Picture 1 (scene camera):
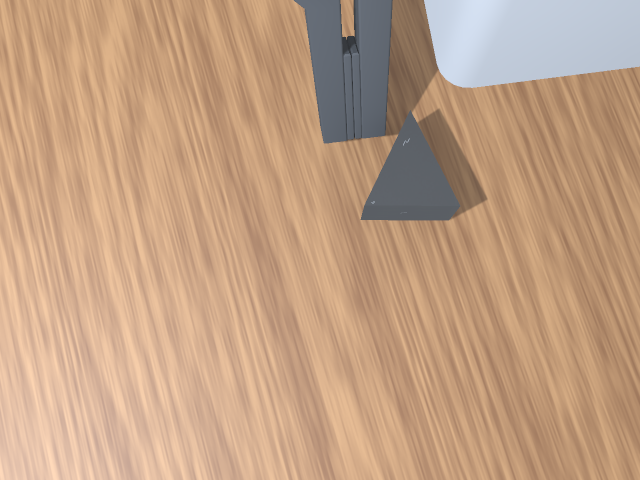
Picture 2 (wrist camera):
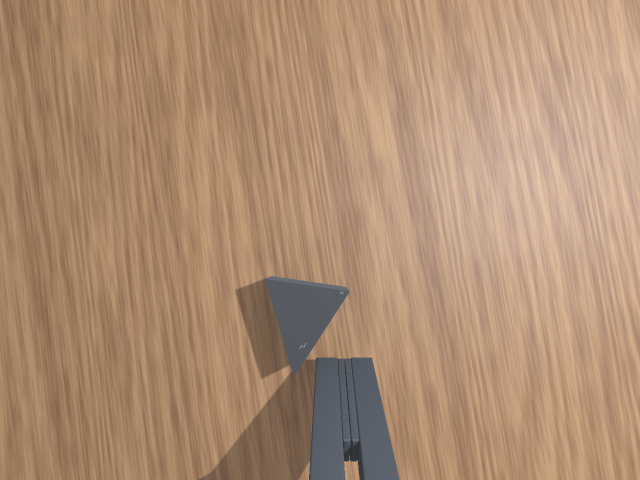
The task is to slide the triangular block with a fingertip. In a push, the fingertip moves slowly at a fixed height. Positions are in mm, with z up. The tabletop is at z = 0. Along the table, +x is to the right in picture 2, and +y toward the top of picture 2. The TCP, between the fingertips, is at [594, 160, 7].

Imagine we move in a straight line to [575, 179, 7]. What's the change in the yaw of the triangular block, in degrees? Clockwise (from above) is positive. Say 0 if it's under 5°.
56

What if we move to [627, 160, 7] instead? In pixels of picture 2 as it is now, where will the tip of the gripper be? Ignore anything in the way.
[427, 367]

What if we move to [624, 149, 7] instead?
[420, 397]
